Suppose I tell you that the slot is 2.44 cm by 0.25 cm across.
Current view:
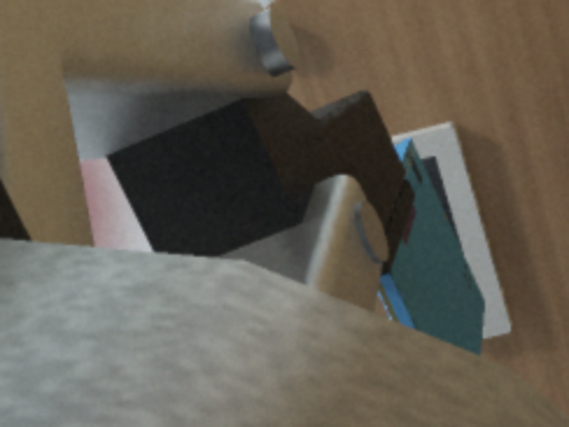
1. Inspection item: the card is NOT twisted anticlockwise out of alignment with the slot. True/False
False

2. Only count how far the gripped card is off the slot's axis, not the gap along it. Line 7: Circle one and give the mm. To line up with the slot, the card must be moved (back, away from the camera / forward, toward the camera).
Back, away from the camera, 6 mm

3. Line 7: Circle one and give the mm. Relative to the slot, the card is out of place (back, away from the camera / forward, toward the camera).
Forward, toward the camera, 6 mm

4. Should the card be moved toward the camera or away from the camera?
away from the camera

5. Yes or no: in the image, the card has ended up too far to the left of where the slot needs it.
Yes
